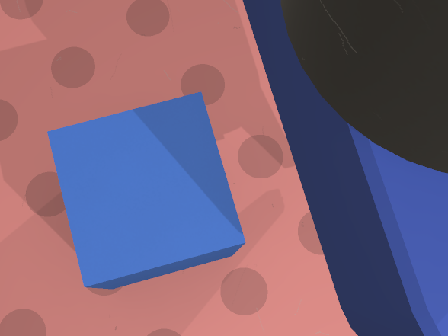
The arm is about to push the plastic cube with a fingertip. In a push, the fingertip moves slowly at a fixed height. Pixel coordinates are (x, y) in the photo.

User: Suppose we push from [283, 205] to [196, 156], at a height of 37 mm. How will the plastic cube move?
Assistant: It slides, and turns counterclockwise by about 15° (seen from above).

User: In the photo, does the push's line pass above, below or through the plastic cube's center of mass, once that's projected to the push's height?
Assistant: Above it

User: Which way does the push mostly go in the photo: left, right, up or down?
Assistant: left
